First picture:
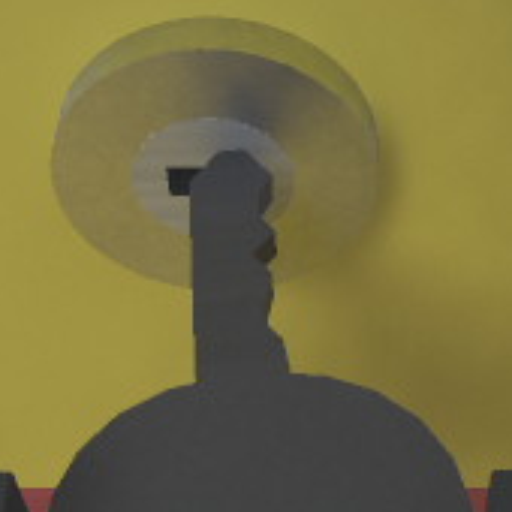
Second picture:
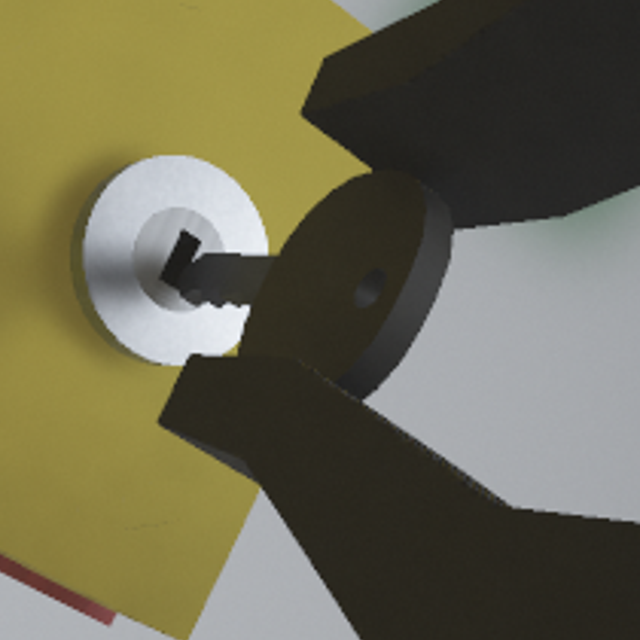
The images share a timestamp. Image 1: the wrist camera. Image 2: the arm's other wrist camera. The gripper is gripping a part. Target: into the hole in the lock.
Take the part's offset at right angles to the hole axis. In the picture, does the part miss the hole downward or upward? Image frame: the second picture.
It misses downward in the picture.

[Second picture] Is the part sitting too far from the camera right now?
Yes

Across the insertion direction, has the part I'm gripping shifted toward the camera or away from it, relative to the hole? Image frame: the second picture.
It has shifted away from the camera.

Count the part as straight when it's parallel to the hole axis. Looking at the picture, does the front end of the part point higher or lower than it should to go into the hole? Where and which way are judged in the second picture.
higher

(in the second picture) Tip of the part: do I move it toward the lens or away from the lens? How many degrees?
Toward the lens, 4°

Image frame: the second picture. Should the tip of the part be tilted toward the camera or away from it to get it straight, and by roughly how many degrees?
Toward the camera, 4°

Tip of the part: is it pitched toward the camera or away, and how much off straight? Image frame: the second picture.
Away, 4°
